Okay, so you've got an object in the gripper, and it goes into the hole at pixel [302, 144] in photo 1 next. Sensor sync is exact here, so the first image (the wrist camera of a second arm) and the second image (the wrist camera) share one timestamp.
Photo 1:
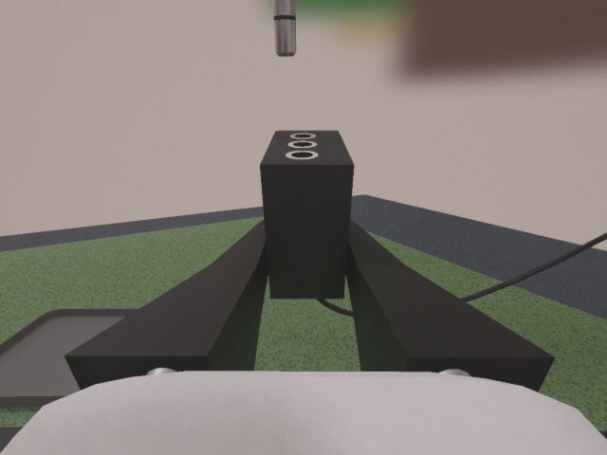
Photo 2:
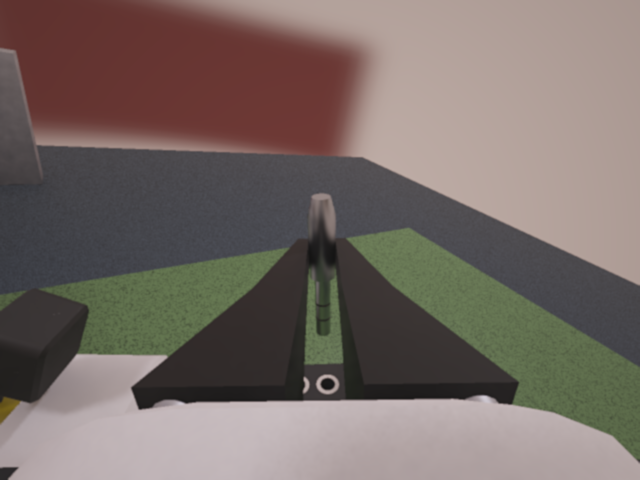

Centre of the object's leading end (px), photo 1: [286, 56]
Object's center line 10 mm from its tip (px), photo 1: [284, 16]
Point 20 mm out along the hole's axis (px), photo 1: [301, 81]
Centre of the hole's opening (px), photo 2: [327, 384]
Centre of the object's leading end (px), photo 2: [323, 332]
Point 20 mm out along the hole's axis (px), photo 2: [327, 352]
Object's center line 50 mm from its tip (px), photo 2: [321, 228]
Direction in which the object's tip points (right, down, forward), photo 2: [0.02, 0.89, 0.45]
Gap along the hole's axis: 27 mm
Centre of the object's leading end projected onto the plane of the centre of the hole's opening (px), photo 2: [324, 375]
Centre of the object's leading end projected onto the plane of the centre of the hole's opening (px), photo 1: [288, 145]

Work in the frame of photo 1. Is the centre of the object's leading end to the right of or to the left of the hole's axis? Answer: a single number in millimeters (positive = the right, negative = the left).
-5

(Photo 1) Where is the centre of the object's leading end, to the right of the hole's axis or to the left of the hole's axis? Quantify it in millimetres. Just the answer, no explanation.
Left, 5 mm

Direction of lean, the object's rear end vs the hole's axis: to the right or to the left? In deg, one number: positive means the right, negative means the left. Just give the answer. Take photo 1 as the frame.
0

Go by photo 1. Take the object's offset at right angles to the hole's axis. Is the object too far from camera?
No

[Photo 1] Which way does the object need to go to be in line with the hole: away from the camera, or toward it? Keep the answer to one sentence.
It needs to go away from the camera.
